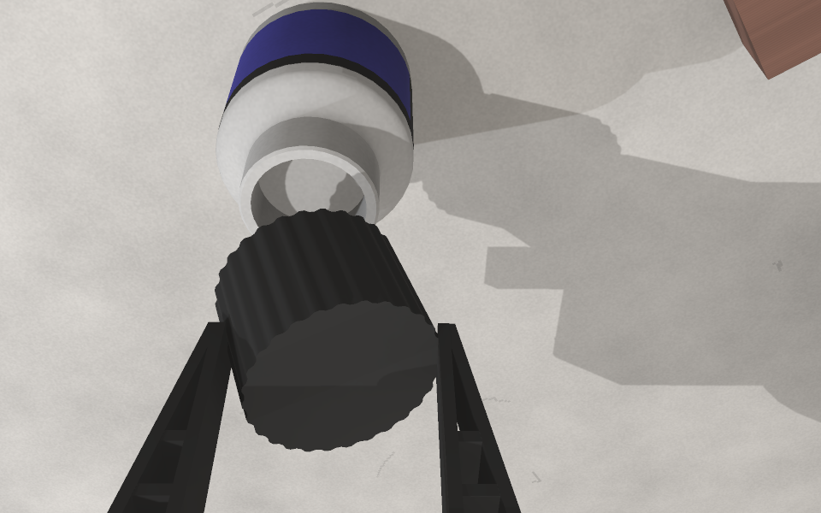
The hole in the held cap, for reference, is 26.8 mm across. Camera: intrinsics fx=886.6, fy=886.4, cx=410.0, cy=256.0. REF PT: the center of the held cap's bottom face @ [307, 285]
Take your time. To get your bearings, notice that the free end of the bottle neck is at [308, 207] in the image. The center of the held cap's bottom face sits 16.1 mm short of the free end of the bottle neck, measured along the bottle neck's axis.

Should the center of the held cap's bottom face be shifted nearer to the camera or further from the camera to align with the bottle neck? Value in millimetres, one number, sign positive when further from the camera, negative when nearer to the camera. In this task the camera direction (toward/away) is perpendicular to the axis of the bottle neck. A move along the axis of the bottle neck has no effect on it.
-4.8
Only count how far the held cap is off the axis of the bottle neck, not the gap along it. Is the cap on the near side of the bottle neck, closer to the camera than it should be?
No
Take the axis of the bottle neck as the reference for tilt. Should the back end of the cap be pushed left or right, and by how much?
Left, 18°
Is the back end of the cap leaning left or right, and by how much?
Right, 18°
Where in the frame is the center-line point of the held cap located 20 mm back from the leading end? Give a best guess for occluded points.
[339, 365]
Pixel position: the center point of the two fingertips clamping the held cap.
[333, 343]
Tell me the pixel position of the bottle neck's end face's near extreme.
[315, 150]
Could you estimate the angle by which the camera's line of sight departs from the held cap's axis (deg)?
42 deg
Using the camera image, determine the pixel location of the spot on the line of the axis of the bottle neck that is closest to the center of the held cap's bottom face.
[301, 262]
